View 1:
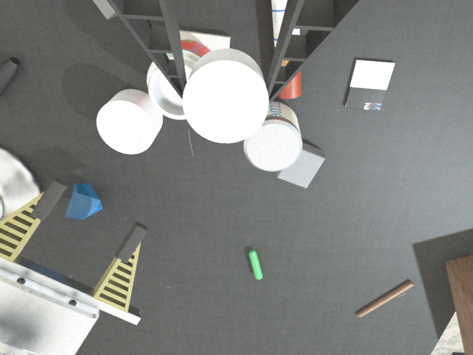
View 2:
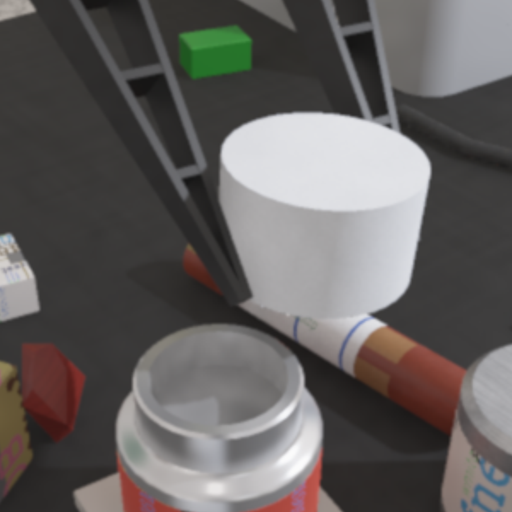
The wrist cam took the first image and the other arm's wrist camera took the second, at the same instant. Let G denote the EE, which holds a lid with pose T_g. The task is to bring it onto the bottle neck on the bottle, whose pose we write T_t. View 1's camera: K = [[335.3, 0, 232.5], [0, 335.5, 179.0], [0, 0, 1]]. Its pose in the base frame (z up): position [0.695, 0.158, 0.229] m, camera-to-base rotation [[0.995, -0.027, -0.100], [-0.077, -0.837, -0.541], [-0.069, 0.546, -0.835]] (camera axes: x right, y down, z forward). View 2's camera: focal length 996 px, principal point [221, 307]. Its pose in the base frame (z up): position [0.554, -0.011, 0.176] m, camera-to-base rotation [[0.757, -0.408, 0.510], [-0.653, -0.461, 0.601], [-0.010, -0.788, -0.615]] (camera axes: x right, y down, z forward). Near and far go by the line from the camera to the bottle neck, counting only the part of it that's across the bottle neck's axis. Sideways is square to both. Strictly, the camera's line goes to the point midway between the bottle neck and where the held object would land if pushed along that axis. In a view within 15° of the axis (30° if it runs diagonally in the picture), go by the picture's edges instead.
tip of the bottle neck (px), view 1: [176, 92]
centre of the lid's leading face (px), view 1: [226, 88]
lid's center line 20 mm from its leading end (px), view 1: [225, 101]
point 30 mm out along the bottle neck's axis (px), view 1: [163, 113]
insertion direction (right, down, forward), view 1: [0.07, -0.55, 0.83]
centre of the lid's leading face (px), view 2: [312, 262]
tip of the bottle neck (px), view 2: [218, 375]
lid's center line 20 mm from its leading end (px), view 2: [323, 175]
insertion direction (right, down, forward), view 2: [0.01, 0.79, 0.62]
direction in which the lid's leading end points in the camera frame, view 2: [-0.05, 0.81, 0.58]
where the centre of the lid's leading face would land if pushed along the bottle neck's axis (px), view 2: [310, 302]
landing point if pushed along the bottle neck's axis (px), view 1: [228, 81]

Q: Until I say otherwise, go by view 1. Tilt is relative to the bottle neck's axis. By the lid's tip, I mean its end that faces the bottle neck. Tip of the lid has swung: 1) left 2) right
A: 1

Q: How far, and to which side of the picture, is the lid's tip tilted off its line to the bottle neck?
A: 4° to the left

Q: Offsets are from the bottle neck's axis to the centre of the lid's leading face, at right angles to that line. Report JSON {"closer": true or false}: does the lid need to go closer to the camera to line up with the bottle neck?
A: {"closer": false}

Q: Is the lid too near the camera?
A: Yes
